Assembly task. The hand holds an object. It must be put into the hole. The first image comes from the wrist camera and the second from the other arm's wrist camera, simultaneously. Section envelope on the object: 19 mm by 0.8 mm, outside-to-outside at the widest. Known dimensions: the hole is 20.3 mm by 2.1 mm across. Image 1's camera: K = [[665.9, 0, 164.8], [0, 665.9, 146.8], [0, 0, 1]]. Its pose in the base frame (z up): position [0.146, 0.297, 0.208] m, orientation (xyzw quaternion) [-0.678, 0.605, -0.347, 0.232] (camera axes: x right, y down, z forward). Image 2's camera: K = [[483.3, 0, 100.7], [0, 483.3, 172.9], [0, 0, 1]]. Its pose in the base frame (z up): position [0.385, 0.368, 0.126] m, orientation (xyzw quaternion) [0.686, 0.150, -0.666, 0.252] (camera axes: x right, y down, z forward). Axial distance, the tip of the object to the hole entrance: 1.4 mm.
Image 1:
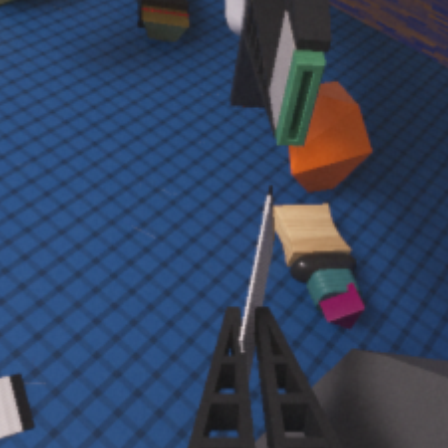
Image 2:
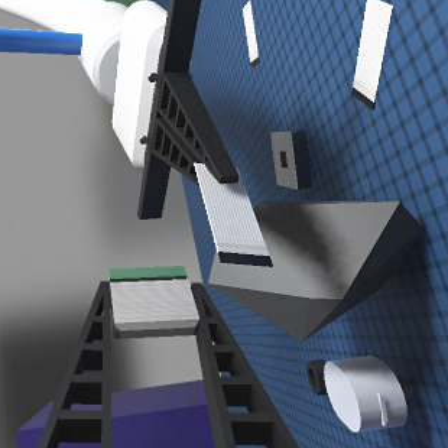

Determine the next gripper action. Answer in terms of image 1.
Tilt the object's rear end 12 deg to the right and 3 deg away from the viewer, pivoting on its tip. Turn it 12 deg clockwise, as seen from its rear end. Shift the object 10.7 mm to the right and 32.7 mm toward the viewer. Then push it straight in.
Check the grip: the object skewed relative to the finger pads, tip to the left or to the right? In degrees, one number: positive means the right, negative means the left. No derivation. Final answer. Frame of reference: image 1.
13
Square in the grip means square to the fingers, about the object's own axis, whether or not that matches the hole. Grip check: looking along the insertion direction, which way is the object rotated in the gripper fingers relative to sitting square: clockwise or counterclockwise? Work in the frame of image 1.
Counterclockwise
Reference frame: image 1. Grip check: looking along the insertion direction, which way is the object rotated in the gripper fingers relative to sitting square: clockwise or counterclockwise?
Counterclockwise
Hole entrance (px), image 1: [300, 107]
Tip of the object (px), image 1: [272, 211]
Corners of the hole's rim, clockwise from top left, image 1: [304, 71], [313, 72], [296, 140], [288, 139]
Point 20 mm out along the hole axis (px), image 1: [312, 165]
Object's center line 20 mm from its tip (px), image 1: [261, 268]
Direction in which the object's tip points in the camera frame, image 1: [0.25, -0.64, 0.73]
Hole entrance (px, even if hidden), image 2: [145, 273]
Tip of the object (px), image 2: [247, 264]
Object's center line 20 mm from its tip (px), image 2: [232, 218]
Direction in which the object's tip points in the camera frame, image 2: [0.05, 0.71, -0.70]
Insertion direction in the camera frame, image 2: [0.06, 0.54, -0.84]
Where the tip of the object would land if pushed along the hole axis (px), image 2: [248, 267]
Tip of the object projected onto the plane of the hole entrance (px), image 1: [271, 207]
